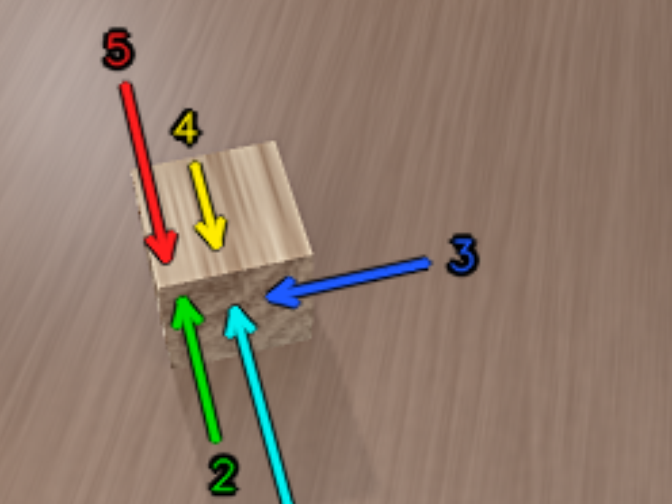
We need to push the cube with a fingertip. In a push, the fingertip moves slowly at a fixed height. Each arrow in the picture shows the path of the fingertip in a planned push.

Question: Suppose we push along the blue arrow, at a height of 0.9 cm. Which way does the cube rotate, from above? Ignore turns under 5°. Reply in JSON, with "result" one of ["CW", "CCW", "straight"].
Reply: {"result": "CW"}

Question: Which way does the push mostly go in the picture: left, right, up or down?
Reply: left

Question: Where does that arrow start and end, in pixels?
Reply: From (425, 262) to (271, 296)
